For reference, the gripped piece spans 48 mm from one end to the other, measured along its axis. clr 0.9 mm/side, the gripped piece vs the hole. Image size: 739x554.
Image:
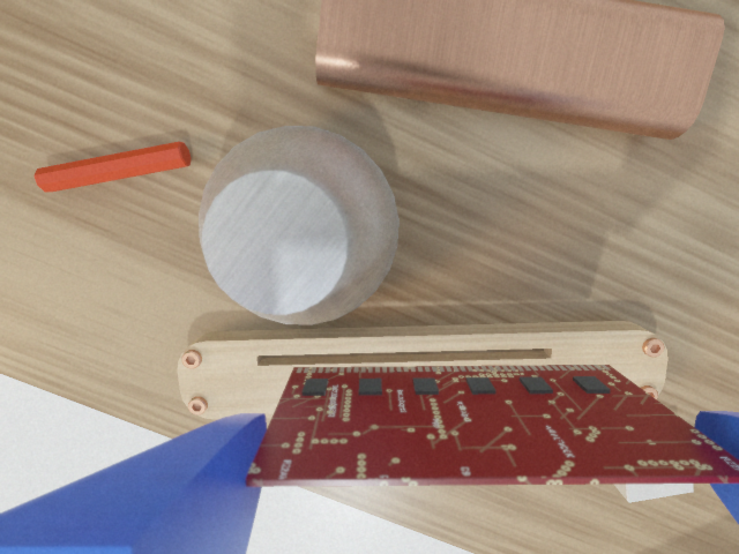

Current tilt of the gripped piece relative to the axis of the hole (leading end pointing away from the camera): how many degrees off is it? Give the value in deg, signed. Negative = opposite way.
1
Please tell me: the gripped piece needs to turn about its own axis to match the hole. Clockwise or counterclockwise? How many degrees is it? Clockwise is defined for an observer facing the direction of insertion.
1° counterclockwise
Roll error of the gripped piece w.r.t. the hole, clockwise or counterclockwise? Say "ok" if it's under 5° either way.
ok
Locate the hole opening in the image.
(403, 357)
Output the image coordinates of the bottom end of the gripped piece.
(450, 368)
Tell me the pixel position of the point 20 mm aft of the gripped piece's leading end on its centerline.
(466, 402)
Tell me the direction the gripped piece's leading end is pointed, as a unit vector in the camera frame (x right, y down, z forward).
[0.00, -0.20, 0.98]
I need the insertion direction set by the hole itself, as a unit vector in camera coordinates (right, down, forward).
[0.01, -0.22, 0.98]
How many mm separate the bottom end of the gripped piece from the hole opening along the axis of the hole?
10 mm
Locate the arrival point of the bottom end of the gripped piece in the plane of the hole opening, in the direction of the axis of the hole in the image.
(444, 353)
